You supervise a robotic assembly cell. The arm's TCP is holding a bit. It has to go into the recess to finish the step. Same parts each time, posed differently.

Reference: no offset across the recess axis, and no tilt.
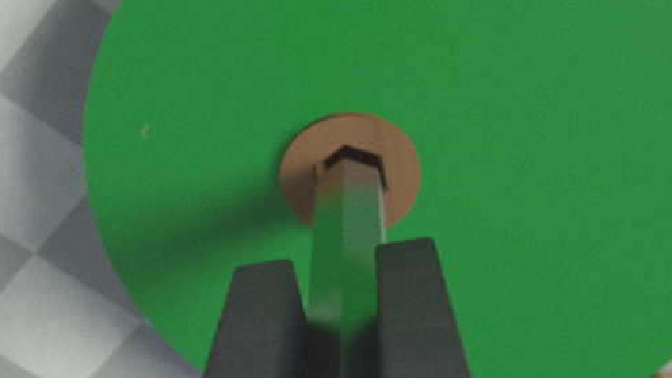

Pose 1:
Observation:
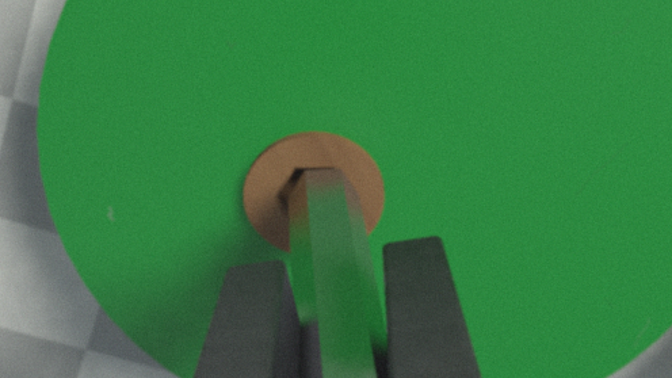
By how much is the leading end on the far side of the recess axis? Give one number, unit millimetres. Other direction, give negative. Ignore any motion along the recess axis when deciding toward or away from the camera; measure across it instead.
-1.5
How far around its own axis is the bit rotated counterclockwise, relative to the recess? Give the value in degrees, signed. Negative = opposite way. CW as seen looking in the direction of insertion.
0
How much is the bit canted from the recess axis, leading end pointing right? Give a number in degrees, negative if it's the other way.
-5
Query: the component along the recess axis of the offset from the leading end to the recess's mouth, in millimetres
1.2 mm

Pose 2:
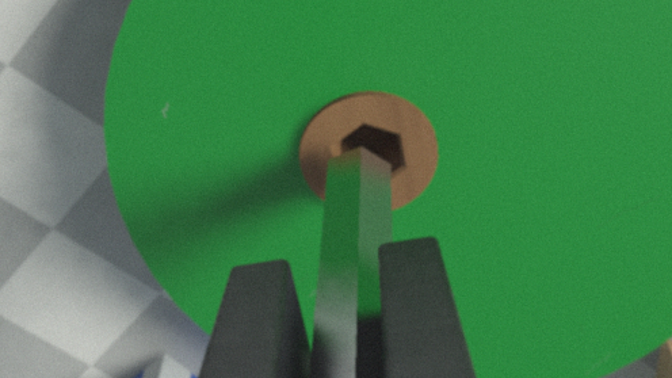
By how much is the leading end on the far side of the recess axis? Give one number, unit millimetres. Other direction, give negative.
0.0
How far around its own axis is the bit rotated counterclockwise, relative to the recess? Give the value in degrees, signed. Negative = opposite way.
-15
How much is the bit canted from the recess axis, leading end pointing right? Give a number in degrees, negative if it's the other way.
+2
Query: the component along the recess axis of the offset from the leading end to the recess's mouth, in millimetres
4.1 mm

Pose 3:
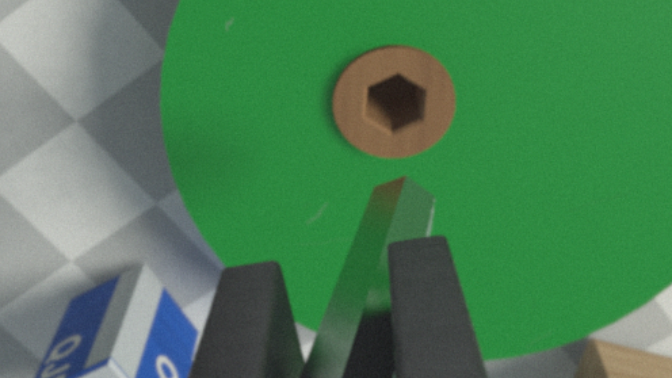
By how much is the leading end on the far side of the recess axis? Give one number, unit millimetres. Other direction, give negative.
+4.1
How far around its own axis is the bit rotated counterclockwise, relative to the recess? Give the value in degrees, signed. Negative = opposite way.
-1
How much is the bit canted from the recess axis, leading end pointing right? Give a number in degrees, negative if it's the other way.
+11
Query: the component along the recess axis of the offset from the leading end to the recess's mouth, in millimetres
21.6 mm

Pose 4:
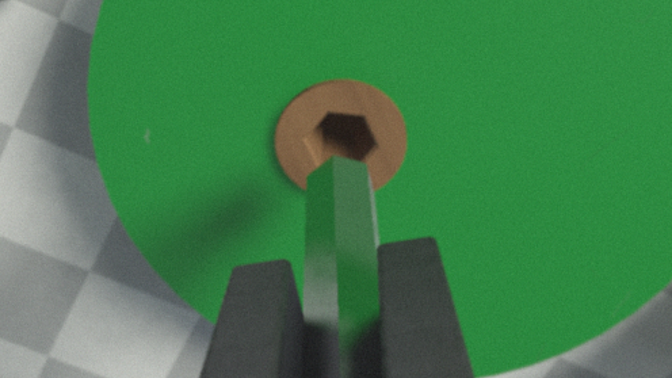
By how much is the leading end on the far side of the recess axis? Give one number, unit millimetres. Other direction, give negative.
0.0
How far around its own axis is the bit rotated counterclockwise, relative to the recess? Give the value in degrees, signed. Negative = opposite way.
-11
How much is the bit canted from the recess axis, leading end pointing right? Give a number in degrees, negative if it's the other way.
-2
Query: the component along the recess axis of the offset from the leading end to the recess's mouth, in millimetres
10.8 mm

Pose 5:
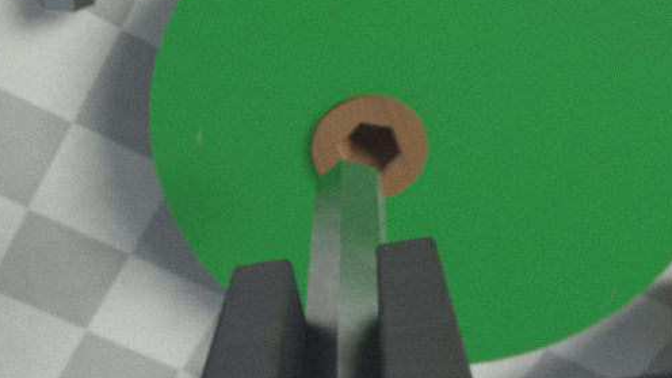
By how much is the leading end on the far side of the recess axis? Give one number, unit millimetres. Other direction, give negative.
-8.7
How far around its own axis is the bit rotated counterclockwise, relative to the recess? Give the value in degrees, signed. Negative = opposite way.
-7
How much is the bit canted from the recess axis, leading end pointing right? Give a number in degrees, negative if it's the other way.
0
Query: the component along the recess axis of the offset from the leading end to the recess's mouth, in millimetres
25.4 mm
